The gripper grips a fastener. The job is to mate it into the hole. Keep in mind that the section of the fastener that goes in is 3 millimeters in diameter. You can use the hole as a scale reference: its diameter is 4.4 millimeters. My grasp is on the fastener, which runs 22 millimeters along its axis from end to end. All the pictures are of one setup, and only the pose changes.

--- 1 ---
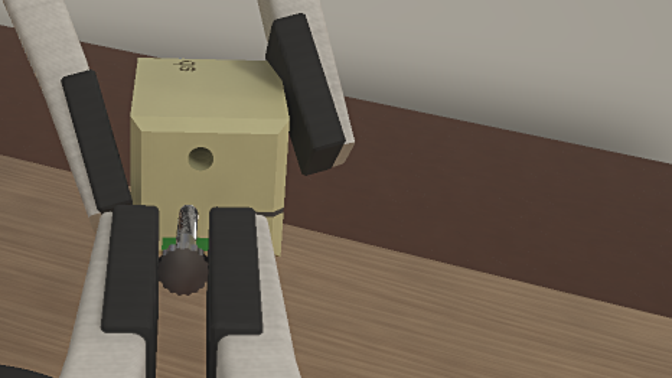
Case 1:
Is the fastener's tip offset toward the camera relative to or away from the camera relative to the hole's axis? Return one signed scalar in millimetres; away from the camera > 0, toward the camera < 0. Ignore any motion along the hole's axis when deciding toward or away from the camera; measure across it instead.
0
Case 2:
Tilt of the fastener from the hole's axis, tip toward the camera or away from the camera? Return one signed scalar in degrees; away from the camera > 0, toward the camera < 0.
5.0
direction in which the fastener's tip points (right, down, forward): [0.01, -0.41, 0.91]

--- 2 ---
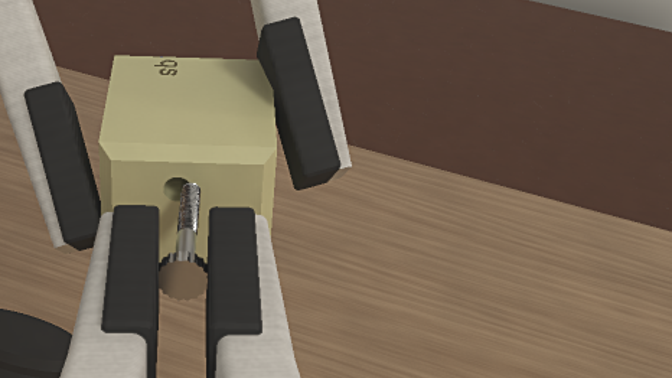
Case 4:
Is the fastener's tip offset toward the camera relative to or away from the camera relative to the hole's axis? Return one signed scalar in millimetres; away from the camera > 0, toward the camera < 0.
0
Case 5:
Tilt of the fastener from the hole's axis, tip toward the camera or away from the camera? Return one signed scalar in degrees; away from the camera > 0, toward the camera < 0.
-2.6
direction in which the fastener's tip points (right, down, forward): [0.04, -0.62, 0.79]

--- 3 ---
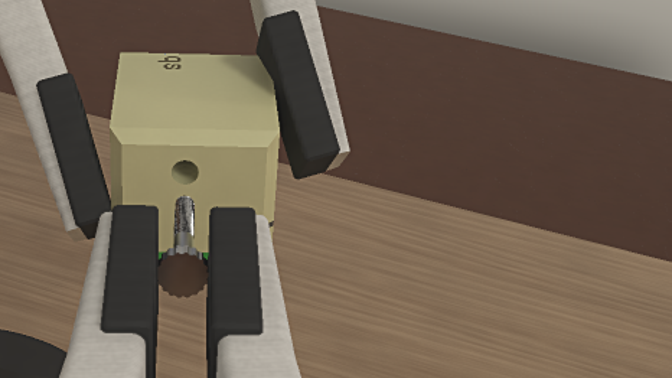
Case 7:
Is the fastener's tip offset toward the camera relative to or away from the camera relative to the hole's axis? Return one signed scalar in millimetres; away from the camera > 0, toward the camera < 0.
1
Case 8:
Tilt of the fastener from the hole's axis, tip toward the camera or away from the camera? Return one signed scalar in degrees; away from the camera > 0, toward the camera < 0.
3.8
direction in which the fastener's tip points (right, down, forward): [-0.01, -0.49, 0.87]

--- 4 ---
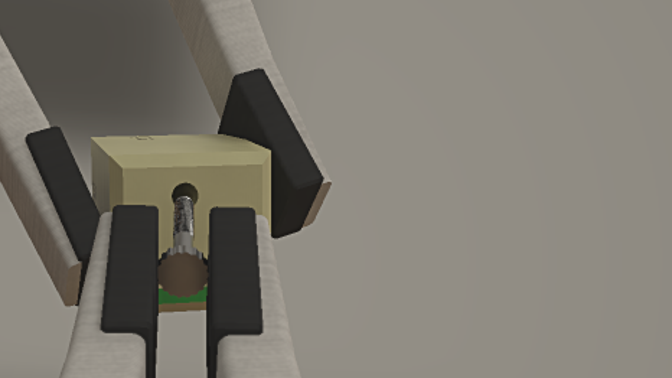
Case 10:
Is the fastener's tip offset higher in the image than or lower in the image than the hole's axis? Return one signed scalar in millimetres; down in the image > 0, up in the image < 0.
0
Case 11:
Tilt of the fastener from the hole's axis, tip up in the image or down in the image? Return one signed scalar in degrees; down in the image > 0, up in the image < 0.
-17.1
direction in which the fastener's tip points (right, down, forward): [-0.01, -0.48, 0.88]

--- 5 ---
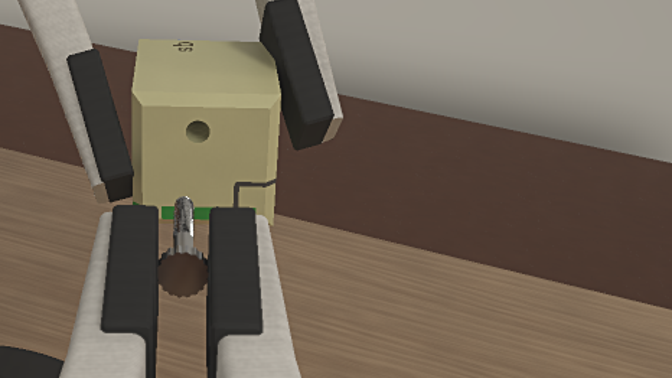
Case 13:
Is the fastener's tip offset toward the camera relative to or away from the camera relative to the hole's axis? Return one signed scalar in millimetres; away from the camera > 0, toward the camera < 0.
-2
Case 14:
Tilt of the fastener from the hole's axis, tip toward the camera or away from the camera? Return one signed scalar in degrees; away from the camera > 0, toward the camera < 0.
0.0
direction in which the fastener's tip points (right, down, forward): [-0.01, -0.48, 0.88]

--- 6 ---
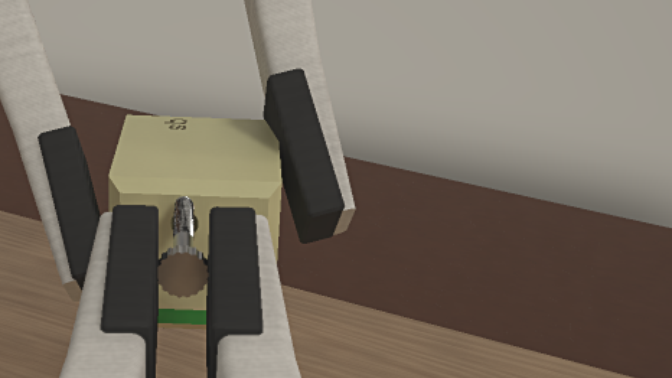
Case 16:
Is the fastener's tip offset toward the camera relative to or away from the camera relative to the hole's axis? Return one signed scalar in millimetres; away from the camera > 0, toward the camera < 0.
-4
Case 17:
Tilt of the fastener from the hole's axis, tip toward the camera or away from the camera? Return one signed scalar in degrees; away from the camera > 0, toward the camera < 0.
-3.0
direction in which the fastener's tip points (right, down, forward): [-0.01, -0.48, 0.88]

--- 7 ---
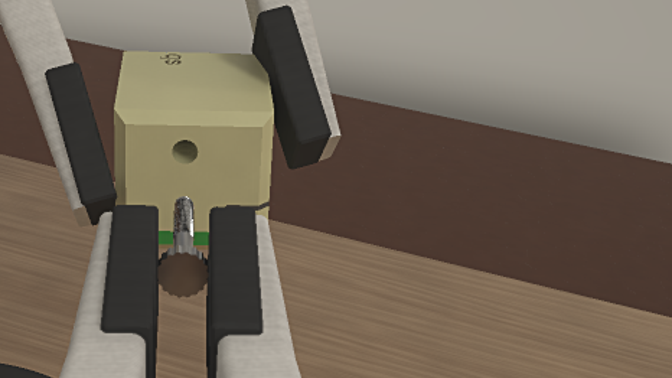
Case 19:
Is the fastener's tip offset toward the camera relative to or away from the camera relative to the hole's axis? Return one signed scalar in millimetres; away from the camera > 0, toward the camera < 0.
0
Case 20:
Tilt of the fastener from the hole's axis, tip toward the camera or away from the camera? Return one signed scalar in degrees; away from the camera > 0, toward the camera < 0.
0.0
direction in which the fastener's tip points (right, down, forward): [-0.01, -0.48, 0.88]

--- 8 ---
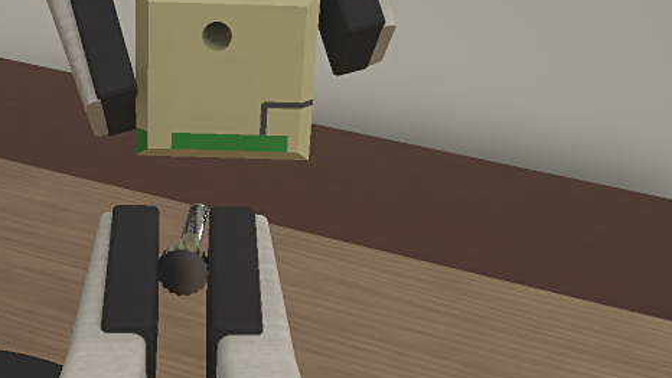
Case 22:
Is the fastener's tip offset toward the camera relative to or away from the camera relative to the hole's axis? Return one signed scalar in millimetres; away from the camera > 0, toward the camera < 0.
26
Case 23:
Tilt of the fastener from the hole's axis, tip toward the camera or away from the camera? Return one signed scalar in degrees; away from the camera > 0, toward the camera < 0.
1.8
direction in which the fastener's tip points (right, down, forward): [0.09, -0.42, 0.90]
